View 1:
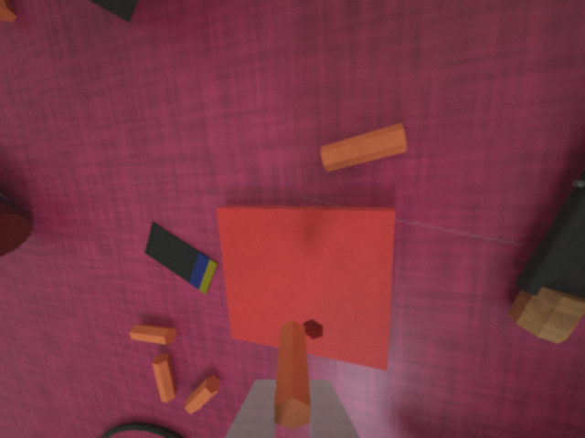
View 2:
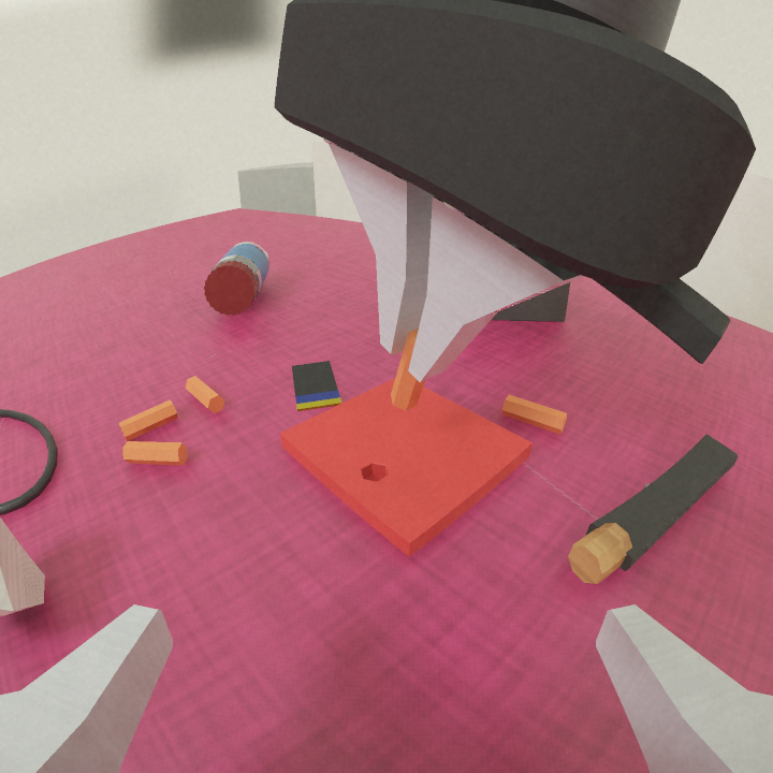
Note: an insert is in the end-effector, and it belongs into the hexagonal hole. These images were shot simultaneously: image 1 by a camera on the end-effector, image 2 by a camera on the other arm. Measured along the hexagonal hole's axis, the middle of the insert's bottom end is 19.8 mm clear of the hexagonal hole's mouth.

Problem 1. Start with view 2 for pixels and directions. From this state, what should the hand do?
Swing the insert's rear end 12 deg to the left and 14 deg away from the viewer, pivoting on its tip. Turn it 3 deg anticlockwise, as seen from its rear end. Shift the insert 9.3 mm to the left and 9.7 mm toward the viewer. Then push it straight in.
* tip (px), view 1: (292, 332)
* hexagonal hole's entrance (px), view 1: (312, 329)
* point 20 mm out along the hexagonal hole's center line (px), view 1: (297, 370)
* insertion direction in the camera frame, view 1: [0.32, -0.23, 0.92]
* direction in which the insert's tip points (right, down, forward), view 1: [0.00, -0.23, 0.97]
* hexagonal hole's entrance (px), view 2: (374, 471)
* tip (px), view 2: (403, 400)
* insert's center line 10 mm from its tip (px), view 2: (411, 376)
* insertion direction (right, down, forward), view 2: [0.02, 0.86, 0.50]
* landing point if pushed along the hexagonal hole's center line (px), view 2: (403, 450)
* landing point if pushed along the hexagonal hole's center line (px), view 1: (309, 297)
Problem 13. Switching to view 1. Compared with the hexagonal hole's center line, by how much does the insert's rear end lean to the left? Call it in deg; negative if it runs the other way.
-17
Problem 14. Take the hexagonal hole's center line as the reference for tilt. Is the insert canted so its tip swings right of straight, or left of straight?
Left
